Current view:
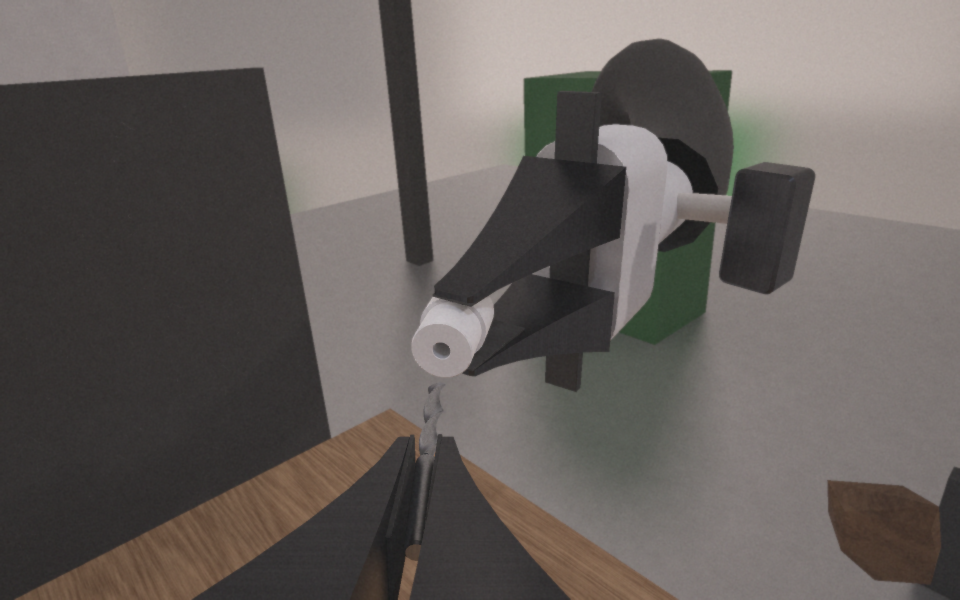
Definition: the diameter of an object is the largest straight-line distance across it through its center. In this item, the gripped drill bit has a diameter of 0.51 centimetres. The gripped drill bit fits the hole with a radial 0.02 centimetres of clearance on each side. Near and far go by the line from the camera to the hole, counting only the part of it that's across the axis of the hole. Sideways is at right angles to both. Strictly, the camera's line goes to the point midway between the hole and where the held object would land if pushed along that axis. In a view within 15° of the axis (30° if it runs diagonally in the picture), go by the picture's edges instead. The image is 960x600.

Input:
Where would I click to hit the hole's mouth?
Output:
(441, 351)

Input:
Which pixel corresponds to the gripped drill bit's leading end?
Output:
(436, 386)

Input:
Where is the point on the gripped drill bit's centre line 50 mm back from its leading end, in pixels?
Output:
(419, 527)

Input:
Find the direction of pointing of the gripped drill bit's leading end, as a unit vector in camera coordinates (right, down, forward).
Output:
[0.00, -0.41, 0.91]

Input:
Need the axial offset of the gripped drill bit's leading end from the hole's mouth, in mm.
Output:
22 mm

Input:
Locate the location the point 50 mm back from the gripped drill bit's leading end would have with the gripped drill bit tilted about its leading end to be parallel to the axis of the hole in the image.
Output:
(371, 524)

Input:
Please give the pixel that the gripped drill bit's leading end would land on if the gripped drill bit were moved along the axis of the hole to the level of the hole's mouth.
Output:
(454, 347)

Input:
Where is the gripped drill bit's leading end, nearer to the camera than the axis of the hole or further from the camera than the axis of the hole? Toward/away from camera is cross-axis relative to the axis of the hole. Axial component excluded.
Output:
nearer

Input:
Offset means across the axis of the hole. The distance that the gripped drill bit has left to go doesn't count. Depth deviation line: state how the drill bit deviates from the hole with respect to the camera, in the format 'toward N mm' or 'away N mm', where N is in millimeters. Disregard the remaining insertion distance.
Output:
toward 3 mm

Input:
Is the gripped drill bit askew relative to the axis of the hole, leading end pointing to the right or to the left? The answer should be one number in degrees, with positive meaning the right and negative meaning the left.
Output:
-10

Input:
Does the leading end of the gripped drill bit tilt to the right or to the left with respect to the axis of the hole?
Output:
left

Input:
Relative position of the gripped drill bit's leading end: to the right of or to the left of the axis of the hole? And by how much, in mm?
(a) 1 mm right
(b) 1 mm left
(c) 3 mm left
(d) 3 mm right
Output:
d

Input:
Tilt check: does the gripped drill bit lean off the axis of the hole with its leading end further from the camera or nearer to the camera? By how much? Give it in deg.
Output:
further, 5 degrees

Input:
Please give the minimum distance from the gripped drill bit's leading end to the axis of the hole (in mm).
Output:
5 mm
